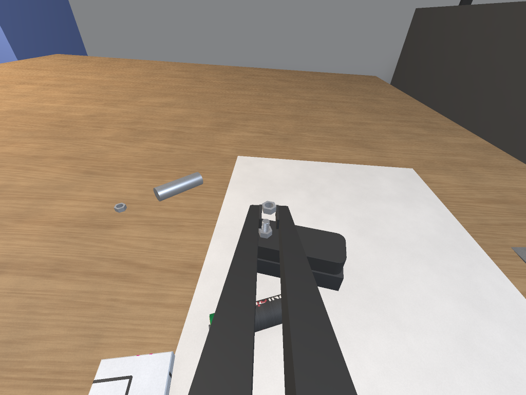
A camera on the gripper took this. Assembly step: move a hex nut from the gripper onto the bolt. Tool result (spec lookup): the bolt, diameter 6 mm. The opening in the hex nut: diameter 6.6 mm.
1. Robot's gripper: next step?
Move the hex nut 1.6 mm to the left and 1.9 mm toward the viewer. Then guide it straight on.
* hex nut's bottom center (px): (268, 210)
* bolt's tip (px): (266, 221)
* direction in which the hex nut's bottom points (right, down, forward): [-0.04, 0.81, 0.59]
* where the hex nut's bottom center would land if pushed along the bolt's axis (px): (268, 219)
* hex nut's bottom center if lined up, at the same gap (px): (266, 212)
